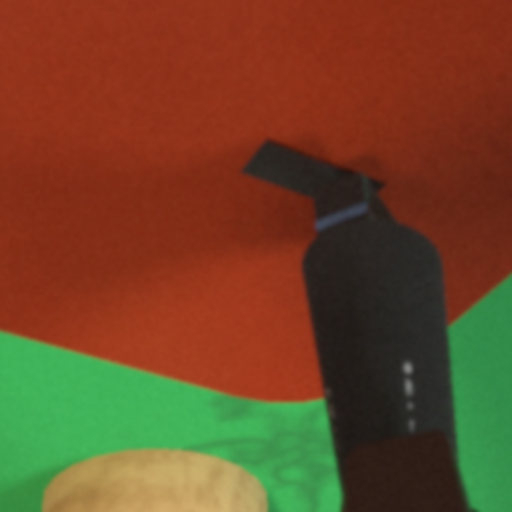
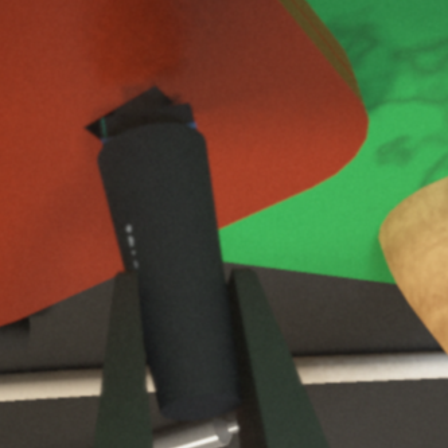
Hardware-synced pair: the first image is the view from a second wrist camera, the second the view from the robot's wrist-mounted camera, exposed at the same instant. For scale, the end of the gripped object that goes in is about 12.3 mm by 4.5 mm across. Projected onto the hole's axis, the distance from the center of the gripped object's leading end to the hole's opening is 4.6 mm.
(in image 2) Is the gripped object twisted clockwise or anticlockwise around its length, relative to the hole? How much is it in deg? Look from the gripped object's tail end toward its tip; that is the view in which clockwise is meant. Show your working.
Across its tip, its midline runs from [102, 128] to [188, 113]
Matched to the hole, that would run from [110, 141] to [181, 99]
So it's rolled about 31° clockwise
Answer: clockwise, 31°
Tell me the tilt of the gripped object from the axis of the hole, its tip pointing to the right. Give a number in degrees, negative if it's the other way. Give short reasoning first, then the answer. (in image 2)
Tip at [145, 120]
30 mm back along its center line: [183, 316]
If it were straight, that would be at [172, 318]
The difference has a component of 11.3 px to the right
At about 8.78 px/mm, that's 11.3 / 8.78 = 1.3 mm
Its tail end leans asin(1.3 / 30) = 2° that way, so its tip points to the left
Answer: -2
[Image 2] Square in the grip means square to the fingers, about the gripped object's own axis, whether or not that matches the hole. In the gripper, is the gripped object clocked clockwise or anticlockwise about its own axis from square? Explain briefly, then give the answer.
Across its tip, its midline runs from [102, 128] to [188, 113]
Square in the fingers, that would run from [102, 124] to [188, 117]
So it's rolled about 8° anticlockwise
Answer: anticlockwise
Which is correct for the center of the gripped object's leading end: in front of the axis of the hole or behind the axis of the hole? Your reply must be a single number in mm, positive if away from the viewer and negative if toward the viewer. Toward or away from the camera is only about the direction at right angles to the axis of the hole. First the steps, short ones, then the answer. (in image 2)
Image 2: tip at [145, 120], hole at [128, 115]
Image 1: tip at [365, 216], hole at [313, 177]
Let g be the gap along the axis, d the offset away from image 2's camera, and s the offset to the right in image 2
s ≈ 2.2 mm
In image 2 it looks 1.0 mm out along the axis: 0.75 g + 0.66 d - 0.01 s = 1.0
In image 1 it looks 4.2 mm across the axis (right is positive): -0.92 d + 0.39 s = 4.2
Solving: g = 4.6 mm, d = -3.6 mm
Answer: -3.6
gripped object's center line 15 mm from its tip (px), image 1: [384, 362]
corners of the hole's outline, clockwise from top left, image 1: [267, 137], [387, 183], [356, 215], [239, 172]
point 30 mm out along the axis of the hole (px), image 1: [338, 471]
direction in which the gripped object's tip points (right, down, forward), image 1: [-0.04, -0.88, 0.48]
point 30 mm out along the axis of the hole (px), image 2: [150, 300]
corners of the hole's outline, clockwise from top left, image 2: [82, 127], [155, 85], [174, 102], [103, 143]
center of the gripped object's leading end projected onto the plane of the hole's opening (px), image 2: [141, 95]
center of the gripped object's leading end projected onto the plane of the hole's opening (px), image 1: [361, 177]
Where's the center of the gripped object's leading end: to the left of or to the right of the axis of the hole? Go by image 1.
right
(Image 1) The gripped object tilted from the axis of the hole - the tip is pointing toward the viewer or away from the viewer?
toward
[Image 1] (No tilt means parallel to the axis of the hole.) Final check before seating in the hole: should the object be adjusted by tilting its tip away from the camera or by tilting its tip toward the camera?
It should be adjusted by tilting its tip 2° away from the camera.
